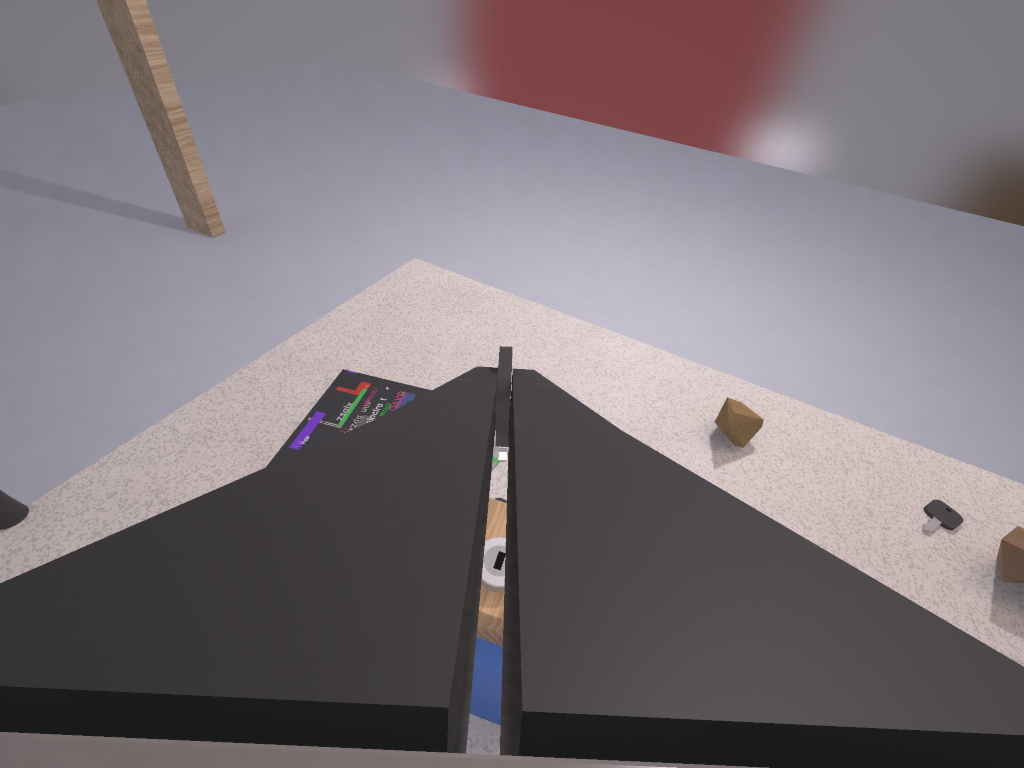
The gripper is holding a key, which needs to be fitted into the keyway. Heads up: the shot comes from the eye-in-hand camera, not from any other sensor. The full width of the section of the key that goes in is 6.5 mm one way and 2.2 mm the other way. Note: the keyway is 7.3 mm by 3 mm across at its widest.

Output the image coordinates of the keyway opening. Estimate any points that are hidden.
(499, 560)
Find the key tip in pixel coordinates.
(502, 459)
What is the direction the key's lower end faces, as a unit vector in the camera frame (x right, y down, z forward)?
[-0.03, 0.66, 0.75]
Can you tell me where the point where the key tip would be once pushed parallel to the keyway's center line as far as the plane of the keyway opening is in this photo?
(490, 549)
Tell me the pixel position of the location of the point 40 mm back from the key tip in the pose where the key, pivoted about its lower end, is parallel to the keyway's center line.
(516, 360)
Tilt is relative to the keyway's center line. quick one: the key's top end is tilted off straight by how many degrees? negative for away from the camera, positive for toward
+6°
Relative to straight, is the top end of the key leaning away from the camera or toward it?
It leans 6 degrees toward the camera.
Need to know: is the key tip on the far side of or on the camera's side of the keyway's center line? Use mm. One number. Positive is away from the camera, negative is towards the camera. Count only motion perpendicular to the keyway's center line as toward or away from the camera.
3.7
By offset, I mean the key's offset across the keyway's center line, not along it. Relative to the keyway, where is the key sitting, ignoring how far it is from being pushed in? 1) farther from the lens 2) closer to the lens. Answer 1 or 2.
1
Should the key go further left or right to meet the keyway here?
right
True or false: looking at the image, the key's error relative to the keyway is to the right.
False
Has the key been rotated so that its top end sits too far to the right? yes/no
no
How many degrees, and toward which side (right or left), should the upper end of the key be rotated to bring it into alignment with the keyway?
3° to the right
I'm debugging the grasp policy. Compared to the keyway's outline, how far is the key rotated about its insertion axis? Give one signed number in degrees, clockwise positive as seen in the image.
-15°
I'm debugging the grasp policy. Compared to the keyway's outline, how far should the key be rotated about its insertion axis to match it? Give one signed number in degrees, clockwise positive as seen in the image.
15°
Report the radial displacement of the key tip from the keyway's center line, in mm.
5.7 mm
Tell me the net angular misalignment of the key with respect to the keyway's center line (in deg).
7°
